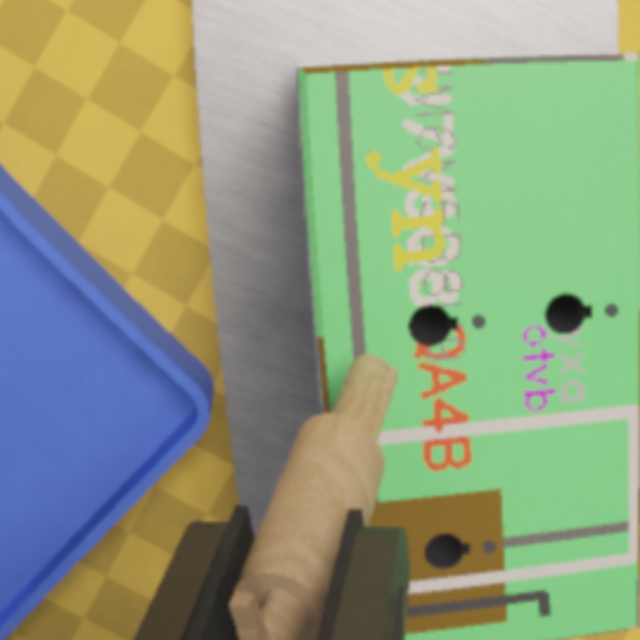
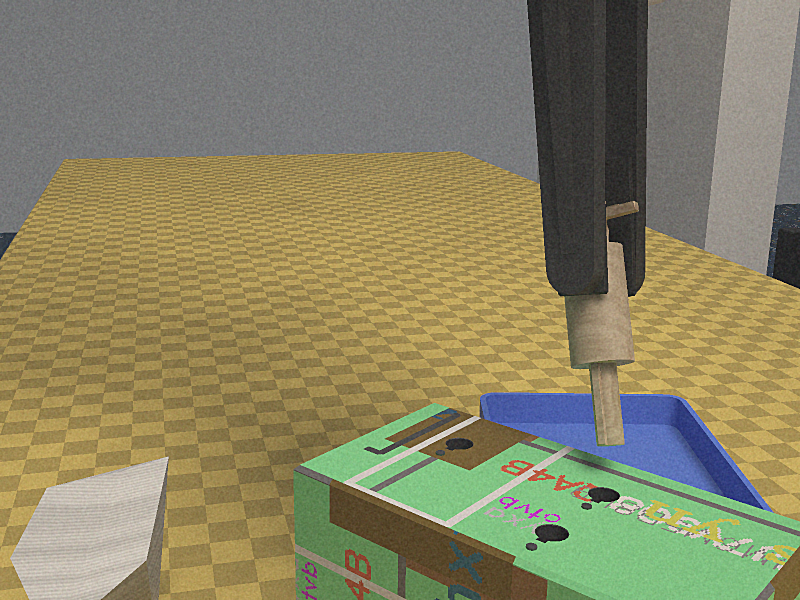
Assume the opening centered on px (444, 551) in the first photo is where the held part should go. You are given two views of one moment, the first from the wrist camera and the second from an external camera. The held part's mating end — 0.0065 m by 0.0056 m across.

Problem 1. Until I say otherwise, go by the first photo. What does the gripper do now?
Swing the held part's back end 23 degrees right and 18 degrees towards the camera, pivoting on its tip. Move the held part 2.6 mm right and 32.1 mm away from the camera. Then slide it straight in.

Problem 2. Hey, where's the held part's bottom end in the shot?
(371, 370)

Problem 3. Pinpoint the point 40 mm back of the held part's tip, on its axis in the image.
(286, 609)

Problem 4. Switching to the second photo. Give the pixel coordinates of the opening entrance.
(459, 443)

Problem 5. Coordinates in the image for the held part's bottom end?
(610, 445)

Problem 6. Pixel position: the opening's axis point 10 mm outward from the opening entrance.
(460, 400)

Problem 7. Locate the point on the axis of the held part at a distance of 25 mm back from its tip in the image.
(598, 323)

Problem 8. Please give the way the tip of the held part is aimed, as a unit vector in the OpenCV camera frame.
[0.05, 0.98, -0.21]

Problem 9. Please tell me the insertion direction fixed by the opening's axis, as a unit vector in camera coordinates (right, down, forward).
[-0.01, 0.96, 0.28]

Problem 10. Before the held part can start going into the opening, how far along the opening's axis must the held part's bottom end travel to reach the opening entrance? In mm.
6.1 mm

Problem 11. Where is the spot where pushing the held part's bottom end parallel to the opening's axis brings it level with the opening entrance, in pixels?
(608, 473)

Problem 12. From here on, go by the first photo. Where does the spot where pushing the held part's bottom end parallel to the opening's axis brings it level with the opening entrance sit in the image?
(368, 357)
